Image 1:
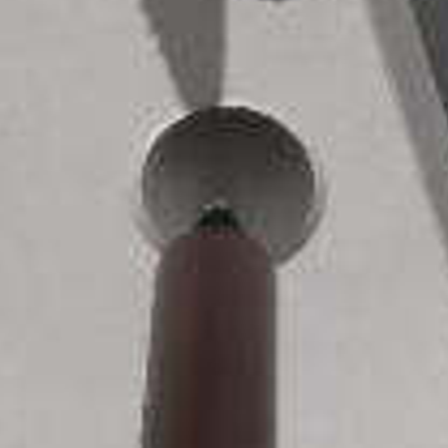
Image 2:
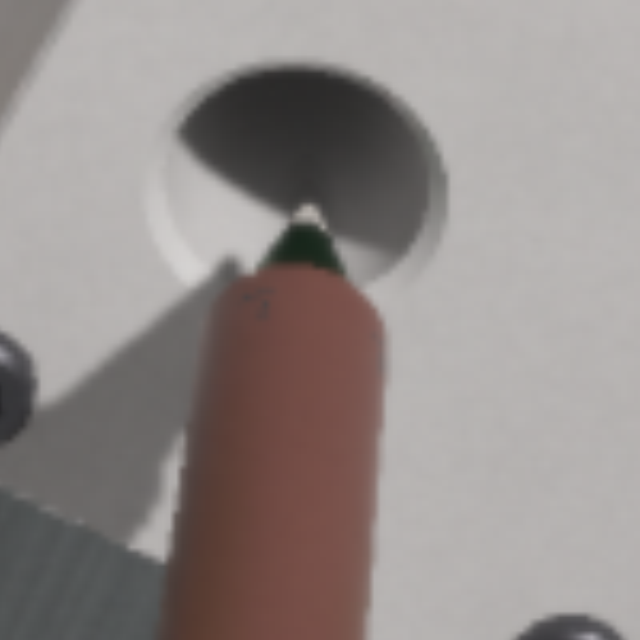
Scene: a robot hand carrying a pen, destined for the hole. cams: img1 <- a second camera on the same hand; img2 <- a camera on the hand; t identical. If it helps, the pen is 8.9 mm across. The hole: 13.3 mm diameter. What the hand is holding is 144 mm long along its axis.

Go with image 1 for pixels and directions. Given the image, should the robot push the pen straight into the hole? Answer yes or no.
Yes. It's lined up and straight, so guide it straight in.
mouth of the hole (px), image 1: (227, 190)
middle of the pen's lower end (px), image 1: (219, 203)
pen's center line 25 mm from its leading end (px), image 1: (212, 366)
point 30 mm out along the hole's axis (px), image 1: (220, 387)
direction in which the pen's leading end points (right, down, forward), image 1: [-0.01, -0.30, 0.95]
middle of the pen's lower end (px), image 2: (308, 212)
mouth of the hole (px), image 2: (295, 195)
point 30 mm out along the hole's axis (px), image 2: (257, 532)
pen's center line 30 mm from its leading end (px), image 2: (271, 554)
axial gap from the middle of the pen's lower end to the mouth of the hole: 1.4 mm
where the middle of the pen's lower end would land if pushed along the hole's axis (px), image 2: (310, 198)
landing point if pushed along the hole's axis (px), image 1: (219, 195)
